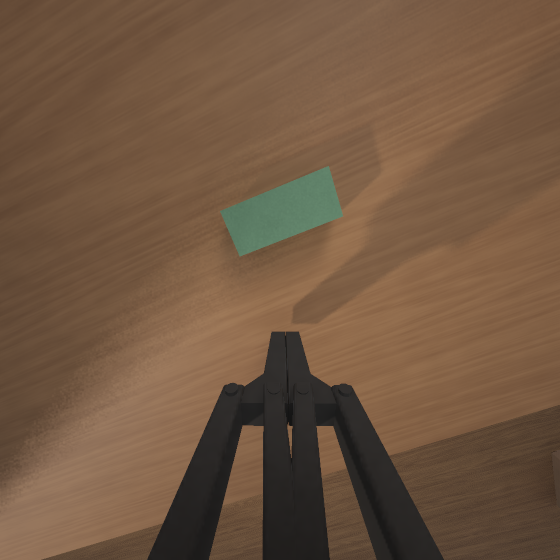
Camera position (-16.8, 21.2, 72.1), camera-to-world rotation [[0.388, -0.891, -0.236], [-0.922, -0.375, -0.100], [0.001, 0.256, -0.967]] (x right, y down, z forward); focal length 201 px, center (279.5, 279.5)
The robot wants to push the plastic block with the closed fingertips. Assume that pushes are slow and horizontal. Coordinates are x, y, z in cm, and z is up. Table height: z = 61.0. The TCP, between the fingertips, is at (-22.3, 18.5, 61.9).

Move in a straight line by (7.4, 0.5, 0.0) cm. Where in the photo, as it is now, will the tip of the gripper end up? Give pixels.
(336, 208)

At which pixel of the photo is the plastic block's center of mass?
(281, 214)

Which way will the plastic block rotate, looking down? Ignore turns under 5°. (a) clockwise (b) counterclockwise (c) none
b

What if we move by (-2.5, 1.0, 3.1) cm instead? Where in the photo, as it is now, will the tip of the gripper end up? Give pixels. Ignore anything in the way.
(243, 416)
